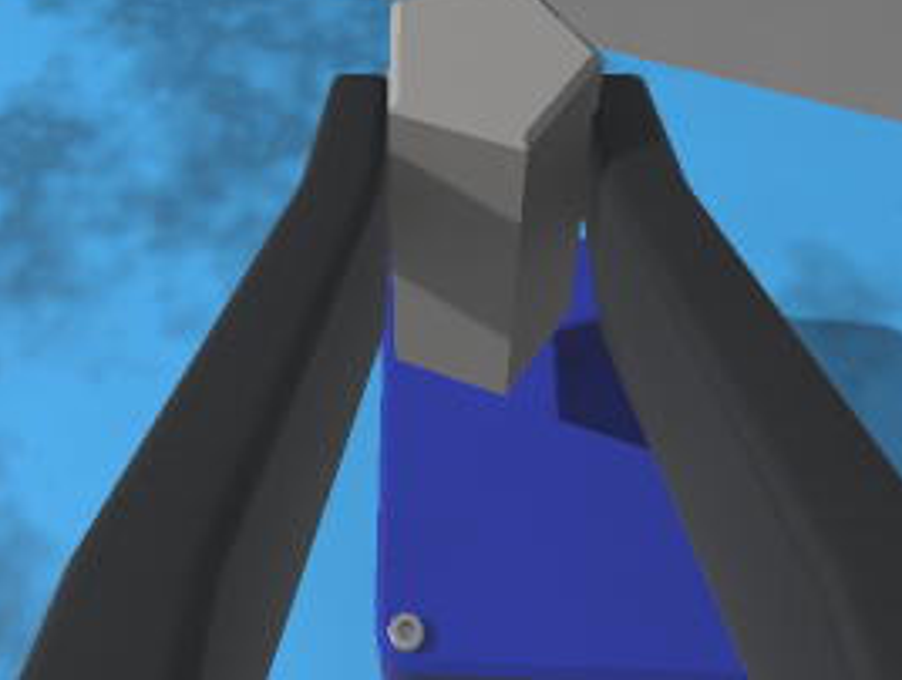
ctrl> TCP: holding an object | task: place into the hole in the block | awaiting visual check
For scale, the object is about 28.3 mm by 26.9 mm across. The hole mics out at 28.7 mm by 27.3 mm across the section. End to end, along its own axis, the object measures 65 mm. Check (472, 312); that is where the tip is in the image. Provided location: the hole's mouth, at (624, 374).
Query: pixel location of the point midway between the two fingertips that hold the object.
(487, 150)

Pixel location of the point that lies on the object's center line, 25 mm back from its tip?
(477, 225)

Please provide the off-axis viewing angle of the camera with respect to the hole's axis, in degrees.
28

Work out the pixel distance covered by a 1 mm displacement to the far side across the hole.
5.0

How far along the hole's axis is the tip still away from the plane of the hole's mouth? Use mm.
52 mm

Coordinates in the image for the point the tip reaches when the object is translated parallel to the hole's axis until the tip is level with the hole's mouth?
(472, 457)

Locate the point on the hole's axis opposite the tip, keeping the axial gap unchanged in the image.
(647, 222)

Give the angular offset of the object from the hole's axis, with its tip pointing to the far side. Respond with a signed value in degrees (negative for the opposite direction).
0

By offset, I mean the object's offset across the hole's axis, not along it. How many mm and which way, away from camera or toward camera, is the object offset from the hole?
20 mm toward the camera.

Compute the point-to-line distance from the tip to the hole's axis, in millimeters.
33
